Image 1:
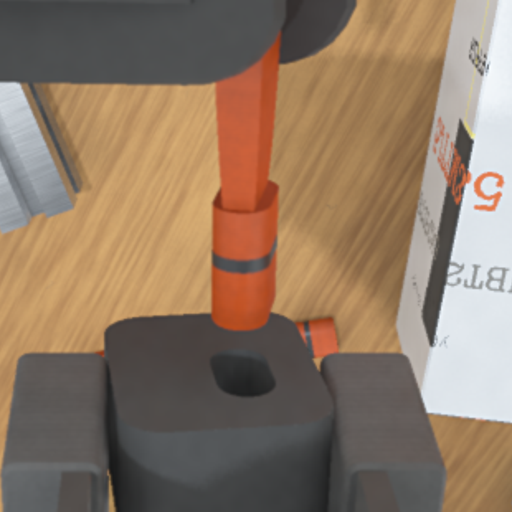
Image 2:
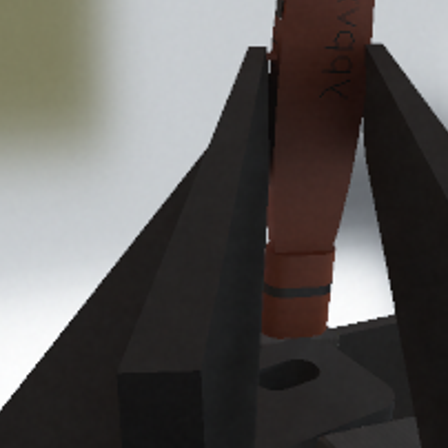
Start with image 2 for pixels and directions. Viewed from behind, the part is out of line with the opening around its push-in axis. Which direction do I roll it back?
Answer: Counterclockwise

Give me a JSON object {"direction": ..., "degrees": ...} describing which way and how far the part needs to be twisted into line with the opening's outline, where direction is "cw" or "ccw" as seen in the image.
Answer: {"direction": "ccw", "degrees": 20}

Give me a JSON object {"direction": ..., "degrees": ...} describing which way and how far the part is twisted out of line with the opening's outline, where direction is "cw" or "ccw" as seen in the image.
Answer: {"direction": "cw", "degrees": 20}

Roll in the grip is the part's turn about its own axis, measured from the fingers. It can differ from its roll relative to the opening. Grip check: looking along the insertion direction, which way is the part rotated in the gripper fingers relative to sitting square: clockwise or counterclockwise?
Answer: Counterclockwise

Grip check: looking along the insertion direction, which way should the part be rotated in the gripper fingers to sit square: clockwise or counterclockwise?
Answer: Clockwise

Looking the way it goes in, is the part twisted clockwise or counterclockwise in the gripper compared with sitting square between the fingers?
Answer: It's twisted counterclockwise in the gripper.
